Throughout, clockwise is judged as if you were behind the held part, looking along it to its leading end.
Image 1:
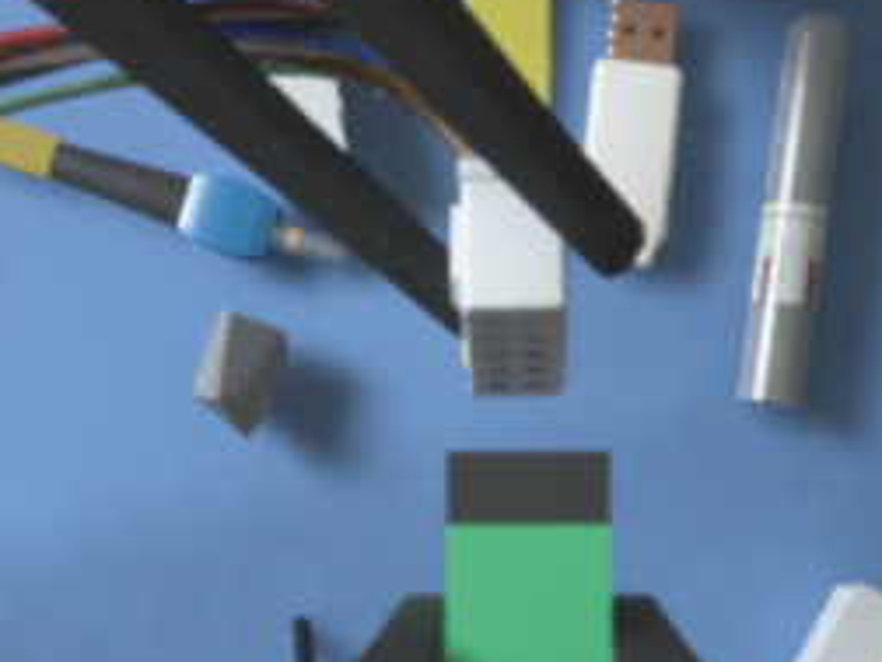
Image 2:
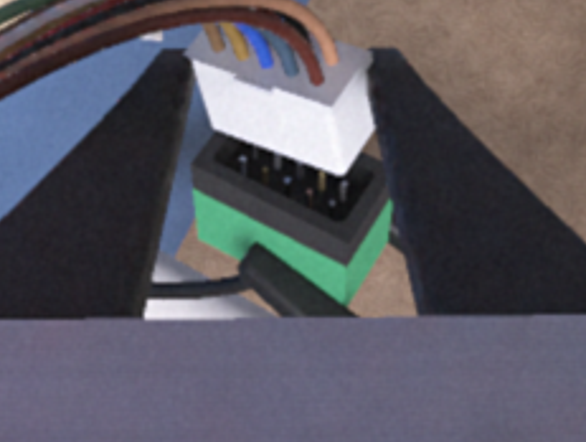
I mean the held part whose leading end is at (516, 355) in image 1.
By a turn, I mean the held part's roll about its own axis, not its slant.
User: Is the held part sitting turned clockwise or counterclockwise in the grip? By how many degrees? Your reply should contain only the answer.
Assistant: Clockwise, 31°
